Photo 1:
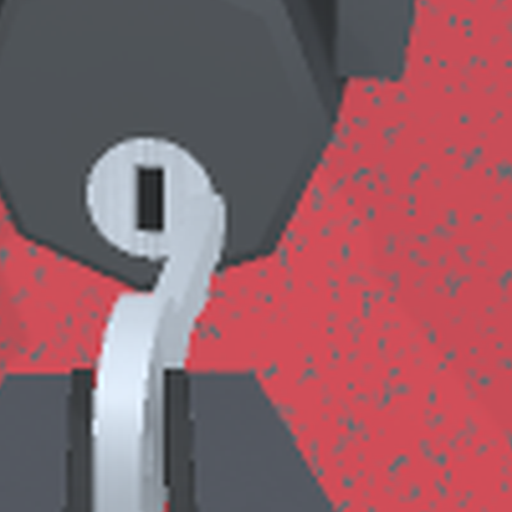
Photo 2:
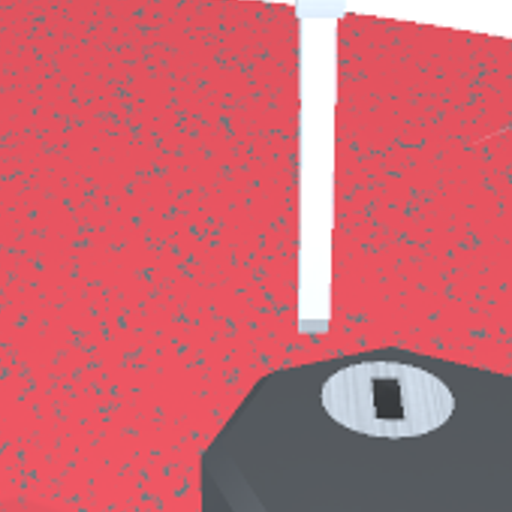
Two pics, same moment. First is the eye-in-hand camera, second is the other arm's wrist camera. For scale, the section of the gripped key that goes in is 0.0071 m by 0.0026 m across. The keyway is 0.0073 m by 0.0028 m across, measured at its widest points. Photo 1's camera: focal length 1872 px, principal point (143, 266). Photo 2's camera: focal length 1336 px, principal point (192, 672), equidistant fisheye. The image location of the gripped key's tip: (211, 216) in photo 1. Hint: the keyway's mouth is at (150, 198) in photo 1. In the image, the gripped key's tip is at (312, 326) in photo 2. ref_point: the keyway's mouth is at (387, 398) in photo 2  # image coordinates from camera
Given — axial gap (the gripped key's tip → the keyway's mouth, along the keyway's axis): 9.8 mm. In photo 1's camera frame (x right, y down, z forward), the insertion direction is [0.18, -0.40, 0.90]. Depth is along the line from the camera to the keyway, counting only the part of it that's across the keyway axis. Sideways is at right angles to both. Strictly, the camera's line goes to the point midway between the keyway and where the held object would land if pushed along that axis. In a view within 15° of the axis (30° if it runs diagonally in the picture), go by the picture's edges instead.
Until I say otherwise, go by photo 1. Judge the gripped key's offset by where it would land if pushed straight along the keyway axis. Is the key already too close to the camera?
Yes
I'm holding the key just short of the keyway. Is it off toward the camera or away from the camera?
It's off toward the camera.
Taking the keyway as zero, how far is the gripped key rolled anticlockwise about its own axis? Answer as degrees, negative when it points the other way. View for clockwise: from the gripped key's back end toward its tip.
0
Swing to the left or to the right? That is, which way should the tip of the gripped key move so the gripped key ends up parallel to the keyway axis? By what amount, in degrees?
0 deg
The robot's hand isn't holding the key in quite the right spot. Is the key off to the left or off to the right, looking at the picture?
It's off to the right.
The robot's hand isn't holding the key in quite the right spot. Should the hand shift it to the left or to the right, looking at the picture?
It should shift it to the left.
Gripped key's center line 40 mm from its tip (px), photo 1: (137, 415)
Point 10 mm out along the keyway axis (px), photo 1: (131, 236)
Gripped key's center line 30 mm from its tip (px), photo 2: (317, 18)
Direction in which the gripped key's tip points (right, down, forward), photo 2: [0.03, 0.69, 0.72]
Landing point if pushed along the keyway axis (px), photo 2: (309, 412)
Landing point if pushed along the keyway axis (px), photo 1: (225, 179)
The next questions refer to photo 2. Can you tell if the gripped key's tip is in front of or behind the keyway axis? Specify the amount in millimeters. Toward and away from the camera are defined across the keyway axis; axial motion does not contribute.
In front, 3.3 mm
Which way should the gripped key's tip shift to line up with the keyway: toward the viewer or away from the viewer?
Away
